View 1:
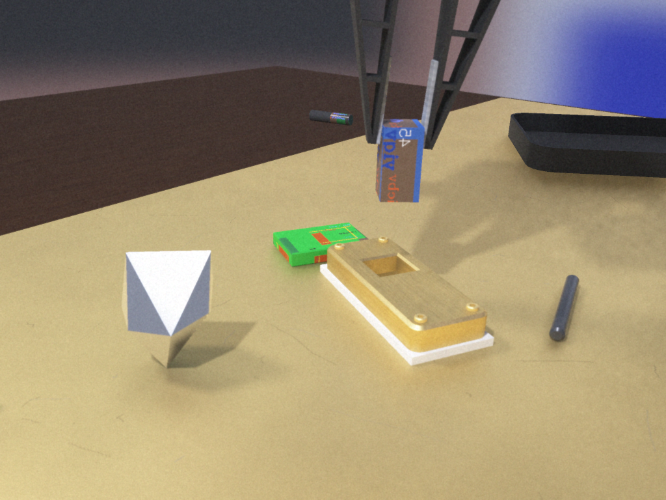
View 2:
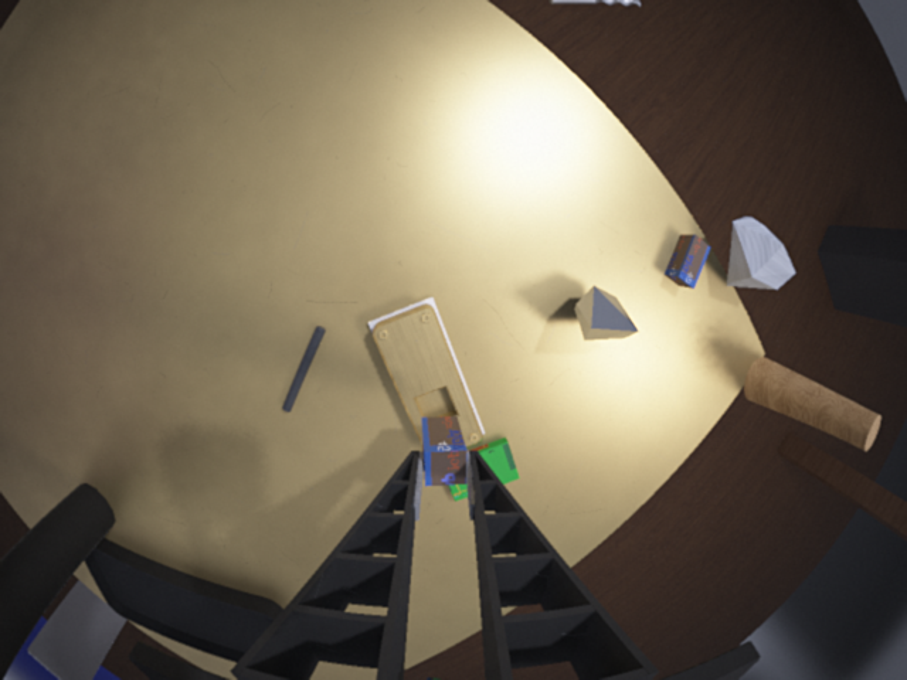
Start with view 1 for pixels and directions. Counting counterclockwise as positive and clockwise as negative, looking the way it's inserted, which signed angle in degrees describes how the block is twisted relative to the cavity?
-20.6°

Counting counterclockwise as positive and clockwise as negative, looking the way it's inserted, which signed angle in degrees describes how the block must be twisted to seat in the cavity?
20.6°

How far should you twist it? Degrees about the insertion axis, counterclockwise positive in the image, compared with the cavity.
+20.6

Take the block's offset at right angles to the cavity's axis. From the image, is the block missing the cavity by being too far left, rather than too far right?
No

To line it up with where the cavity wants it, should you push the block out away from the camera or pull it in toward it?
Push out

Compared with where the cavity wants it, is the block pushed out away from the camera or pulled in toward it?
Pulled in

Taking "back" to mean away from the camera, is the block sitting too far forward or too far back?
too far forward
